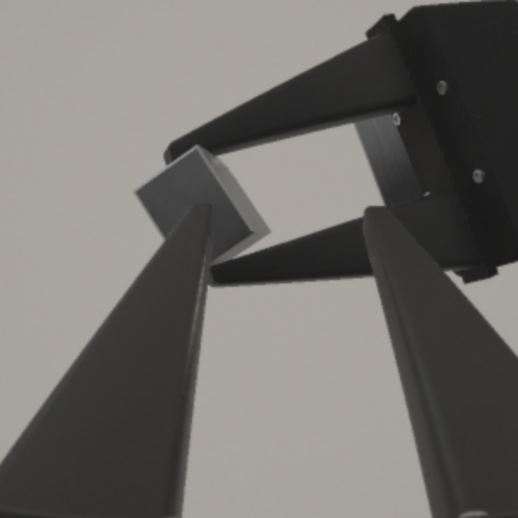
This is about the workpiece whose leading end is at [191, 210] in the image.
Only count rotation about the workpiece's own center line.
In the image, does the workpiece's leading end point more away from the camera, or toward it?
toward
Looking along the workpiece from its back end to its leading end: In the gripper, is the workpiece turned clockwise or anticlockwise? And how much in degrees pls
clockwise, 13.7°
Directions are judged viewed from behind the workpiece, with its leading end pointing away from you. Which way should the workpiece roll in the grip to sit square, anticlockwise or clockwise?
anticlockwise
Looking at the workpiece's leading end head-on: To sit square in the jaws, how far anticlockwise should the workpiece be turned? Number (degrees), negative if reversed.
-13.7
